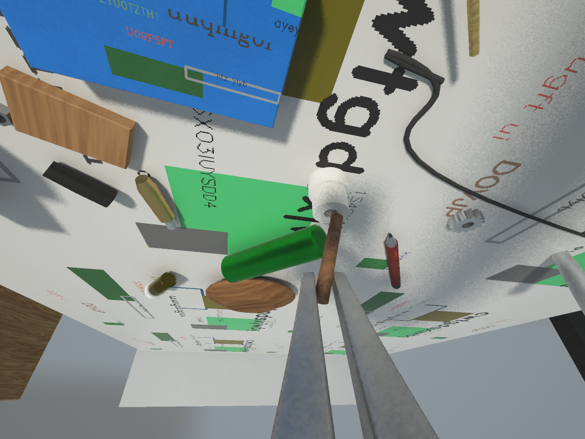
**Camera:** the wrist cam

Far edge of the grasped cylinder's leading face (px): (337, 221)
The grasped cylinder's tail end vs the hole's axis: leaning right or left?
Left
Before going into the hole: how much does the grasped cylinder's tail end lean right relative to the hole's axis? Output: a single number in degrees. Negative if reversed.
-13
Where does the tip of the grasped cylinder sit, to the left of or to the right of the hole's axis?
Right
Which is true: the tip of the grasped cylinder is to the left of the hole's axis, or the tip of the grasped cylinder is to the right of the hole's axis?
Right
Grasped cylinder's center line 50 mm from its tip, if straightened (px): (347, 299)
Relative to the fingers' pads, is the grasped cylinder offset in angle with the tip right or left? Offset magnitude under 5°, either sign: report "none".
Right
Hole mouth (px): (330, 213)
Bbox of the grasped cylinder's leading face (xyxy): [331, 212, 343, 221]
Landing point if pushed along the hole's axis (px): (336, 213)
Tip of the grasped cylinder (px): (337, 217)
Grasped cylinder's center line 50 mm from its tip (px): (322, 293)
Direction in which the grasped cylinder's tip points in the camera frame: [0.26, -0.74, 0.62]
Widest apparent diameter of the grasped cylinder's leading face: 12 px
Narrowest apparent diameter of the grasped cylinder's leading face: 8 px
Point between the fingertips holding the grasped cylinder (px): (322, 278)
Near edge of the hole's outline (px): (330, 209)
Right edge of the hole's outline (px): (337, 212)
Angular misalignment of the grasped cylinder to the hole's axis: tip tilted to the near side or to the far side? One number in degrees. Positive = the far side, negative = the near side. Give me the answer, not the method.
8
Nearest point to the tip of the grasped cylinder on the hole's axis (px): (331, 217)
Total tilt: 16°
